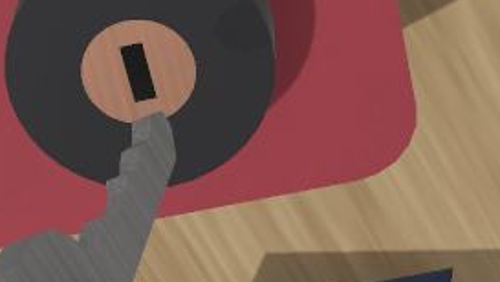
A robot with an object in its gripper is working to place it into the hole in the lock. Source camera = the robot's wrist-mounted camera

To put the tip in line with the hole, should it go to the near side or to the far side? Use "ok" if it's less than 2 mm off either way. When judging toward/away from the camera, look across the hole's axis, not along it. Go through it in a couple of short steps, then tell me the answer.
Tip at (157, 121), hole at (138, 72)
Gap along the axis ≈ 11.6 mm
Pushed straight in, it lands at (162, 71)
Its miss has a component of 3.0 px to the near side
Scale that way ≈ 8.3 px/mm
Offset = 3.0 / 8.3 = 0.4 mm
Final answer: ok

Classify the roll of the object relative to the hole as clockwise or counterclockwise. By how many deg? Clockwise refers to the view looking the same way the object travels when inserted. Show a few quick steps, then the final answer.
Across its tip, its midline runs from (152, 114) to (162, 129)
Matched to the hole, that would run from (155, 113) to (159, 129)
So it's rolled about 15° counterclockwise
Final answer: 15° counterclockwise

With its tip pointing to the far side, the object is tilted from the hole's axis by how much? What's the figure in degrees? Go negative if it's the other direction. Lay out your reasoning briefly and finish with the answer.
If it were straight, the object would be seen about 28° from end-on
It's seen about 32° from end-on
Its rear end leans 32 - 28 = 4° to the far side, so its tip points to the near side
Final answer: -4
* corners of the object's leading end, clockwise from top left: (143, 117), (162, 110), (171, 125), (152, 132)
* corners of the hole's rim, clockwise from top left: (119, 47), (141, 42), (157, 97), (134, 102)
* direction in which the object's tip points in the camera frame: [0.27, -0.57, 0.78]
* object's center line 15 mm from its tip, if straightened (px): (150, 195)
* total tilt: 9°
